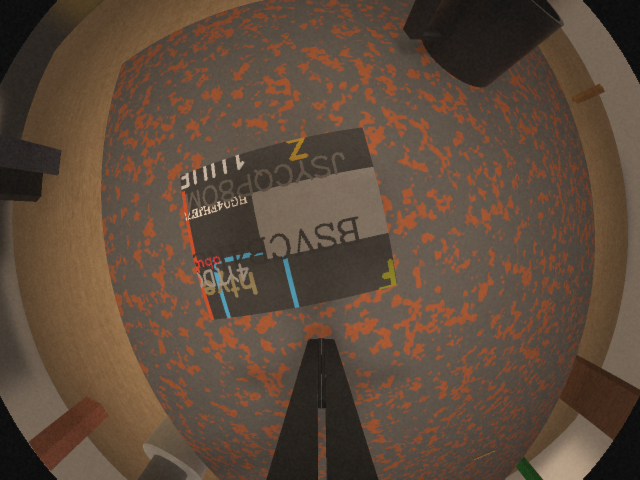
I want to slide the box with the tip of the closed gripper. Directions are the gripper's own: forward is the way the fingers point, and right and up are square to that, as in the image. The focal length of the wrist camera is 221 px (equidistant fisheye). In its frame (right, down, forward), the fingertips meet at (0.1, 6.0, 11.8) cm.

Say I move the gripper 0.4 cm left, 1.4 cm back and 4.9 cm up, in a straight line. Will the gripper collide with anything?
Yes.
